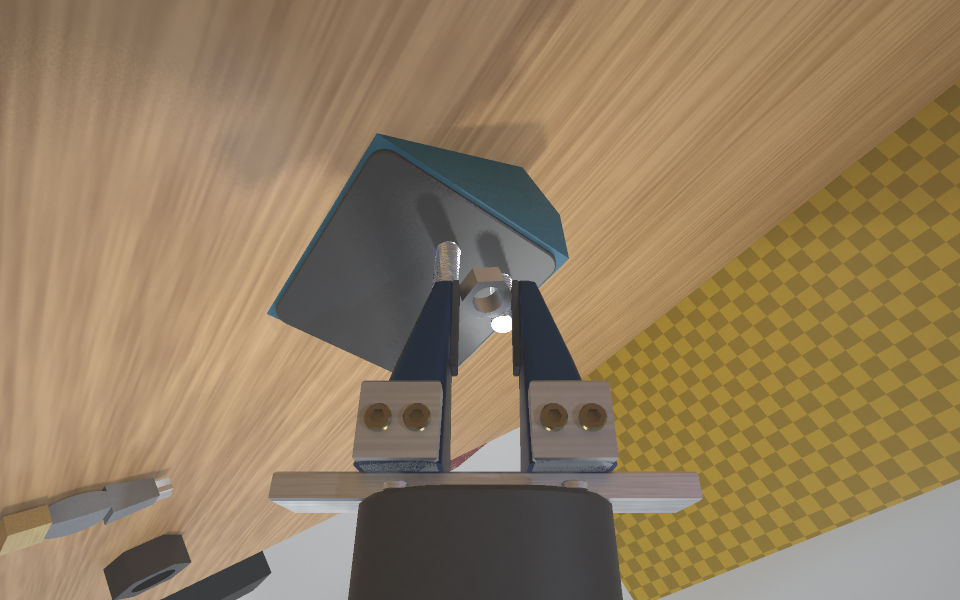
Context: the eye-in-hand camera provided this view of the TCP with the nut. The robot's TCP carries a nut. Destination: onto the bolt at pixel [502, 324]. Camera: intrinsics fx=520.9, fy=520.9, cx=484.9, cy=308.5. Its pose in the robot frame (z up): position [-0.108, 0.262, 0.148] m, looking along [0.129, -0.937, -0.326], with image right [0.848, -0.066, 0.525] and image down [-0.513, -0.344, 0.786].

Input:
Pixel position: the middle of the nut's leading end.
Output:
(482,285)
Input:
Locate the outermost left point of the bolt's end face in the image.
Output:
(490,324)
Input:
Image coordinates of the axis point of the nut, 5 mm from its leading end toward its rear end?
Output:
(486,296)
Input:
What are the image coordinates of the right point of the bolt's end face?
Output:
(515,324)
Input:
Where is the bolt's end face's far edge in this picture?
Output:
(502,333)
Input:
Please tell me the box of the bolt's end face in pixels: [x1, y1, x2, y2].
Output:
[490, 315, 515, 333]
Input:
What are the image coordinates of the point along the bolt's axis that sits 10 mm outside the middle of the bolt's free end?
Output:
(503,347)
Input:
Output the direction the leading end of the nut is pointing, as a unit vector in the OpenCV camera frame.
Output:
[-0.23, -0.63, 0.74]
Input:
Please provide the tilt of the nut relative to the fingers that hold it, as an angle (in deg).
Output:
23.9 degrees
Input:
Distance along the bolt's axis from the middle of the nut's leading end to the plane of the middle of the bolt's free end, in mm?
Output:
4 mm
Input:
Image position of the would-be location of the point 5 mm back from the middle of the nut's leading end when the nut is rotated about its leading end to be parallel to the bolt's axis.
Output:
(482,296)
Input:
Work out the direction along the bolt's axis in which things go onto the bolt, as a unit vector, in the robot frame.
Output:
[0.43, -0.49, -0.76]
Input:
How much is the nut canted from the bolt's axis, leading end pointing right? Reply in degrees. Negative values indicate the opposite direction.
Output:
-13.3
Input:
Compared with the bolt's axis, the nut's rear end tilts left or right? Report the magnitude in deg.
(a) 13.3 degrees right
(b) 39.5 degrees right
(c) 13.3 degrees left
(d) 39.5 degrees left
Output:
a
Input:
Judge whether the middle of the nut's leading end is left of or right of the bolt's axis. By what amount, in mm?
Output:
Left, 6 mm
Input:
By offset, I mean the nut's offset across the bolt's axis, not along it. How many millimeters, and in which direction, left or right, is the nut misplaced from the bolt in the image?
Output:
6 mm, left
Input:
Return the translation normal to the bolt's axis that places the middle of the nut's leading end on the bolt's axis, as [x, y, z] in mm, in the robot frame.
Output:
[-0.4, -16.5, 10.4]
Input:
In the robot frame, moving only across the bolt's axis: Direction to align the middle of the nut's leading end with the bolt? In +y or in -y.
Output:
-y
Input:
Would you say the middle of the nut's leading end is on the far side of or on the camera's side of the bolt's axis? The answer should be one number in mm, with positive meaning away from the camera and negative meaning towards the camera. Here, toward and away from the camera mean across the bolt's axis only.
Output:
-19
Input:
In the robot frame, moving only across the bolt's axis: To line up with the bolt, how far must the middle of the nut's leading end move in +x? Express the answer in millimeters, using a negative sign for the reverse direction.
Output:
0
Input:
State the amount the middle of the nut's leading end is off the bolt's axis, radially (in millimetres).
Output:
20 mm
